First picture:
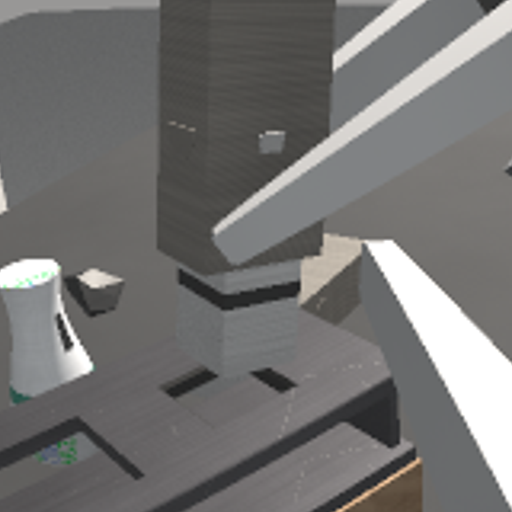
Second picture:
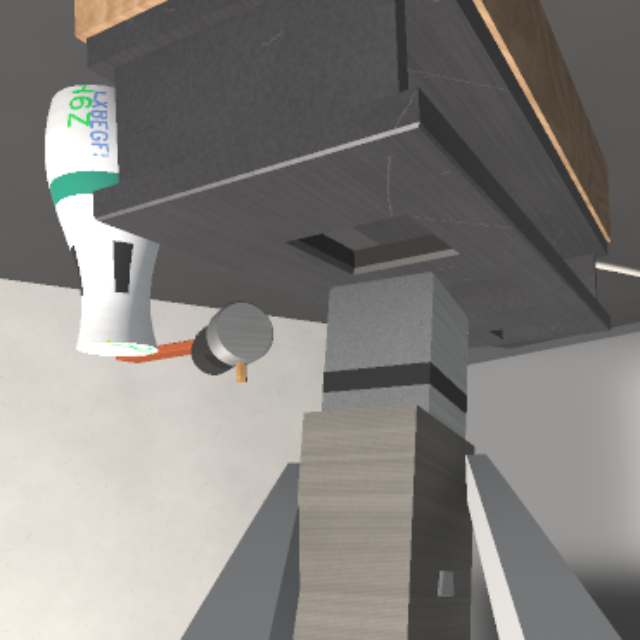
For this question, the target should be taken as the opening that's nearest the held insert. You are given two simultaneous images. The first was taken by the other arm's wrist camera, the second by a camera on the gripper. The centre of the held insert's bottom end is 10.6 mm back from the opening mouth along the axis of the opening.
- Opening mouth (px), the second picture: [376, 248]
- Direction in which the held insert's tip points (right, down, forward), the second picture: [0.04, -0.98, 0.18]
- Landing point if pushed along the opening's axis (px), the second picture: [399, 243]

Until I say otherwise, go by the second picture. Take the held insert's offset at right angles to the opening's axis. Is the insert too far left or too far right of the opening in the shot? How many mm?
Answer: Right, 4.3 mm

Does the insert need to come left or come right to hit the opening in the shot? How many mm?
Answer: Left, 4.3 mm
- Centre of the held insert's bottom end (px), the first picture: [234, 354]
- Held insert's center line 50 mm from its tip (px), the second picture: [389, 580]
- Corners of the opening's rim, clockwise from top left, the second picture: [292, 242], [403, 217], [453, 253], [354, 273]
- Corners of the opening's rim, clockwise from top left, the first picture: [162, 387], [236, 351], [292, 384], [215, 425]
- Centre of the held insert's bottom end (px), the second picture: [402, 301]
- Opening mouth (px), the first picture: [226, 386]

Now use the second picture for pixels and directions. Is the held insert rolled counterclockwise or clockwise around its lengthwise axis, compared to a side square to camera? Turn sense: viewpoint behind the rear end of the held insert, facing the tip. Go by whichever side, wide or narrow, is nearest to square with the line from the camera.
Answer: Counterclockwise
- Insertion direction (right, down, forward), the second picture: [-0.04, -1.00, 0.01]
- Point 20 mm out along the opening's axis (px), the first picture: [215, 311]

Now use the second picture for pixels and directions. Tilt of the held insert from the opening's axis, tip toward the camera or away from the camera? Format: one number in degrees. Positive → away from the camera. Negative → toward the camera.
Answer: 10

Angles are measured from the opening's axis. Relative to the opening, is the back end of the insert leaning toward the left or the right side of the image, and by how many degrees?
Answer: Toward the left side, 5 degrees

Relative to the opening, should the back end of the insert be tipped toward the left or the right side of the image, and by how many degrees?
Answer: Toward the right side, 5 degrees
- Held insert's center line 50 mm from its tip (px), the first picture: [243, 134]

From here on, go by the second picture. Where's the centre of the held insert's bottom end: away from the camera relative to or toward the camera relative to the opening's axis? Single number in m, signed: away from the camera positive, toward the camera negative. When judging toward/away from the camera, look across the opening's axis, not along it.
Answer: -0.0024

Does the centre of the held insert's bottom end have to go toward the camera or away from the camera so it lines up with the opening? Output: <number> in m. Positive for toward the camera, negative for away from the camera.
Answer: -0.0024

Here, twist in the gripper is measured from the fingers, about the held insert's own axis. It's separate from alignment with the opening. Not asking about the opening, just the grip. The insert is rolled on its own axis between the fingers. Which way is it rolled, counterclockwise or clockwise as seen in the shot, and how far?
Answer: Counterclockwise, 24°
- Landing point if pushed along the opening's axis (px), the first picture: [240, 394]

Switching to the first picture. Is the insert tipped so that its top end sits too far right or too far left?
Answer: right

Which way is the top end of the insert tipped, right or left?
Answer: It's tipped right.
